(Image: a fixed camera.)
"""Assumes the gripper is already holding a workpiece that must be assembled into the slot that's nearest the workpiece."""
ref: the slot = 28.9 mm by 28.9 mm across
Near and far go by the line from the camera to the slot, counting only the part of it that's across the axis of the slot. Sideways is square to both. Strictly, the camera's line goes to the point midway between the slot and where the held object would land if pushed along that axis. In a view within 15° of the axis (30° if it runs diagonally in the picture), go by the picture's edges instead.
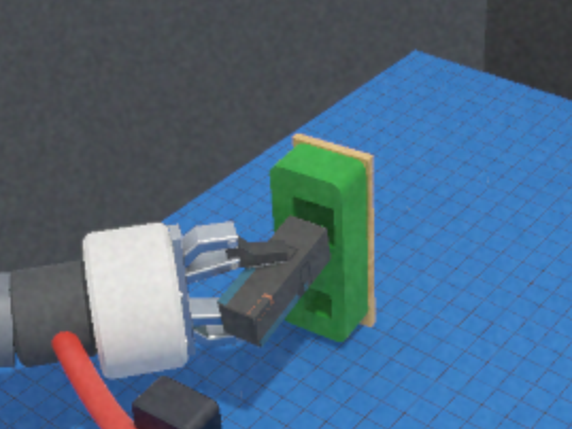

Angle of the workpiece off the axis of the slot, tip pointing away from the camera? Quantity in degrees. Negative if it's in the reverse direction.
-7

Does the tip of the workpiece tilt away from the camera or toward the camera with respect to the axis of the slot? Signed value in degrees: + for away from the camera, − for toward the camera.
-7

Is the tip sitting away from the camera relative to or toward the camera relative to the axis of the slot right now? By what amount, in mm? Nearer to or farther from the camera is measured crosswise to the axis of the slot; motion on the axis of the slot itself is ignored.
Away, 5.1 mm

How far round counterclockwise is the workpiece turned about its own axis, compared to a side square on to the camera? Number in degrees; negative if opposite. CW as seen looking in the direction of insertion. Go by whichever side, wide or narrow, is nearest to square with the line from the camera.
+32

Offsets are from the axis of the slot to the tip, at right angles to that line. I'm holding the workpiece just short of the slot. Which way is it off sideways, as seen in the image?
Right.

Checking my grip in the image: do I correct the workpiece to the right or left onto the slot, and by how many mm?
Left, 4.9 mm
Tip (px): (311, 236)
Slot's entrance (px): (313, 222)
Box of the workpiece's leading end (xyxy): [291, 215, 330, 256]
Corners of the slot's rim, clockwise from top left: (291, 195), (333, 209), (335, 248), (294, 234)
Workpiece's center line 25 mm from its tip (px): (288, 263)
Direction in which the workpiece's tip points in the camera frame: [0.52, -0.62, 0.59]
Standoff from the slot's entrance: 4.6 mm
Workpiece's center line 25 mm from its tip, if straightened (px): (288, 259)
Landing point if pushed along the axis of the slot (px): (315, 232)
